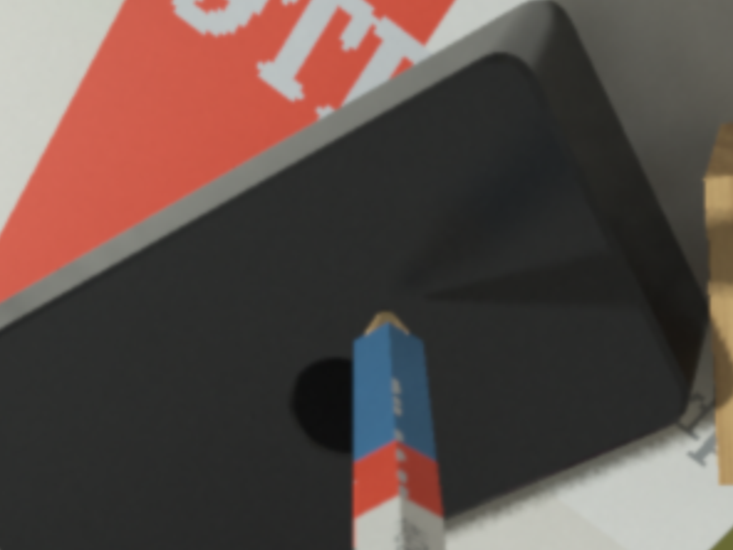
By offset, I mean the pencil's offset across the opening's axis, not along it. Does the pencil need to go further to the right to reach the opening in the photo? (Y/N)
N
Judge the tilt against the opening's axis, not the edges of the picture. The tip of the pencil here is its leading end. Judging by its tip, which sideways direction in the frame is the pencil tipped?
Left
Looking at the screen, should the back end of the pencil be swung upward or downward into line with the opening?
downward
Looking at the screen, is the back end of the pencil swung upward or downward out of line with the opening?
upward
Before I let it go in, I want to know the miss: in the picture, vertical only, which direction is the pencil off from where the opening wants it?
Up
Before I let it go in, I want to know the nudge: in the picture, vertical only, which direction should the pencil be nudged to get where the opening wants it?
Down
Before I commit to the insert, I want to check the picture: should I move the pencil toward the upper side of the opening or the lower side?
Move it toward the lower side in the picture.
